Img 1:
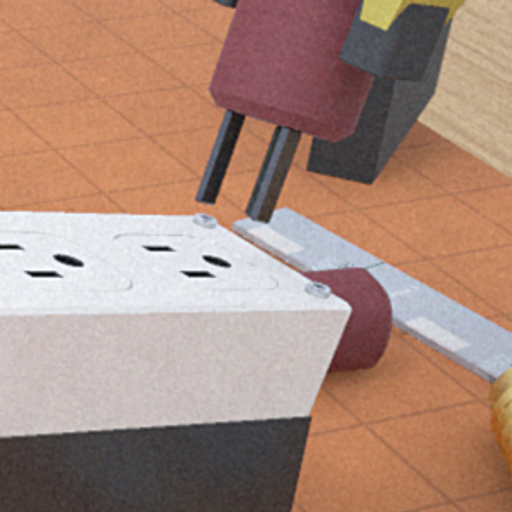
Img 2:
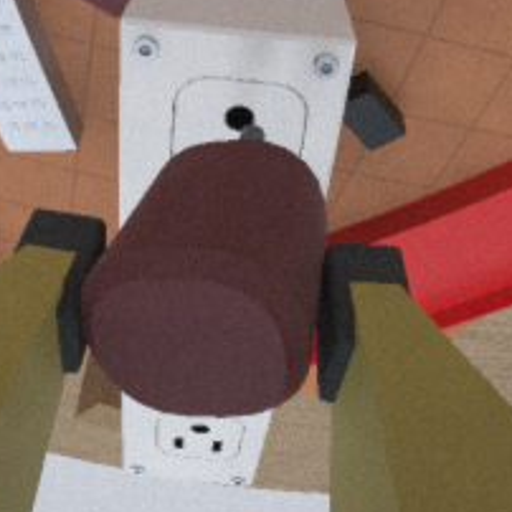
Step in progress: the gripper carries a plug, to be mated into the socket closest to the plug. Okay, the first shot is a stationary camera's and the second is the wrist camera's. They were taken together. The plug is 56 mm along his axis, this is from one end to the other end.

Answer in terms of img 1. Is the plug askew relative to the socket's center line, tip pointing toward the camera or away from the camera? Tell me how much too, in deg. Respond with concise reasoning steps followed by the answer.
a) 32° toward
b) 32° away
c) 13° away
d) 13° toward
If it were straight, the plug would be seen about 75° from end-on
It's seen about 88° from end-on
Its tail end leans 88 - 75 = 13° away from the camera, so its tip points toward the camera
So: d
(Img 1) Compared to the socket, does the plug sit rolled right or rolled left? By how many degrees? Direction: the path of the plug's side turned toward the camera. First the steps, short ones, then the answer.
Across its tip, its midline runs from (212,205) to (273,225)
Matched to the socket, that would run from (217,206) to (268,224)
So it's rolled about 16° right
So: right, 16°
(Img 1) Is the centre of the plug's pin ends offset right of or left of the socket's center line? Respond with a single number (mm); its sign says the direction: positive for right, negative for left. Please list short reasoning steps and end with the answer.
Tip at (242,215), socket at (196,261)
Gap along the axis ≈ 12.0 mm
Pushed straight in, it lands at (222,270)
Its miss has a component of 27.6 px right
Scale that way ≈ 4.93 px/mm
Offset = 27.6 / 4.93 = 5.6 mm
So: 5.6
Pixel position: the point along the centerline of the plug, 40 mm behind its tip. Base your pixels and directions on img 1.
(313,17)
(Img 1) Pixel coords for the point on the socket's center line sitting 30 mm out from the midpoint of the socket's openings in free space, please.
(246,121)
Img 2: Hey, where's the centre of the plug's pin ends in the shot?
(258,162)
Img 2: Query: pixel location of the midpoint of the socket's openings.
(236,142)
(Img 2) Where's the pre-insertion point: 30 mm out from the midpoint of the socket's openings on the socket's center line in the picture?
(228,235)
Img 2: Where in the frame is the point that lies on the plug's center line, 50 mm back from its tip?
(198,322)
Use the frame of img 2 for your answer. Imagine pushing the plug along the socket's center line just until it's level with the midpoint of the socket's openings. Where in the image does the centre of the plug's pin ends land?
(259,129)
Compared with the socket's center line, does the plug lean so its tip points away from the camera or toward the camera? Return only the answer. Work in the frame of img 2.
away
